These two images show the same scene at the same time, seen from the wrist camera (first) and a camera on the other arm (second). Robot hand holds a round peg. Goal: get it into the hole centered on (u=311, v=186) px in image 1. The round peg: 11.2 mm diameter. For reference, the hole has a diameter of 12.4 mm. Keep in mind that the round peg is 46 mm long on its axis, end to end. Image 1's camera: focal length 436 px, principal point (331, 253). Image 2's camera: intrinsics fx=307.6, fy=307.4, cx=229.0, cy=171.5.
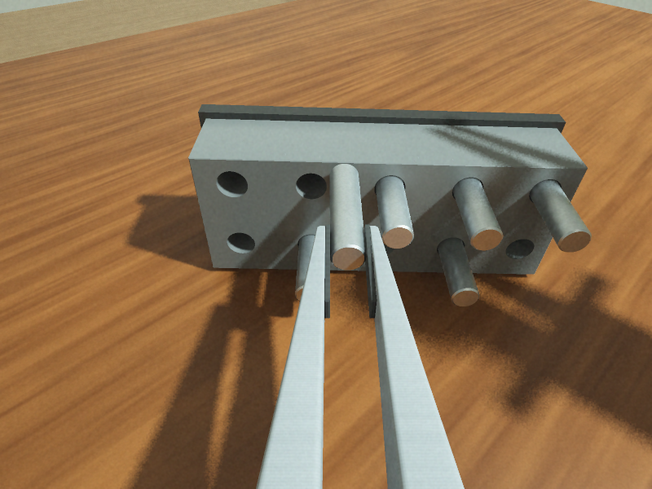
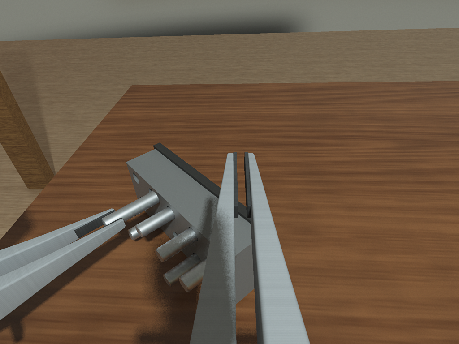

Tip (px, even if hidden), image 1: (343, 175)
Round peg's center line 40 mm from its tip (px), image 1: (347, 245)
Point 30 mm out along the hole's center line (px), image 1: (308, 236)
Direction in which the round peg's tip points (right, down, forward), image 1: [-0.01, -0.69, 0.73]
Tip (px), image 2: (156, 196)
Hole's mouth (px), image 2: (152, 194)
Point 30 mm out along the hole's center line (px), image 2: (121, 210)
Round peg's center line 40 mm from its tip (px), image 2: (112, 220)
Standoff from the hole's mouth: 1.7 mm
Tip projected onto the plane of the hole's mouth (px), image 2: (158, 195)
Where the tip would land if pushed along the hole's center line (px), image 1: (343, 172)

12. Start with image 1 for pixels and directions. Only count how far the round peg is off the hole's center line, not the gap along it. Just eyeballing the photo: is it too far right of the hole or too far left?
It's too far right.

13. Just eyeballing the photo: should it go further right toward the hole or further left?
It should go further left.

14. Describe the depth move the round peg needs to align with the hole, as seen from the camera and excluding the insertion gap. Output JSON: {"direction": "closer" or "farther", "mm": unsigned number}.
{"direction": "farther", "mm": 6.6}

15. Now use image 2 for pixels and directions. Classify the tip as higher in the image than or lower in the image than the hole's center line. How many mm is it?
Lower, 3.4 mm

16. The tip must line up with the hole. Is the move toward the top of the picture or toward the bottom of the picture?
Up
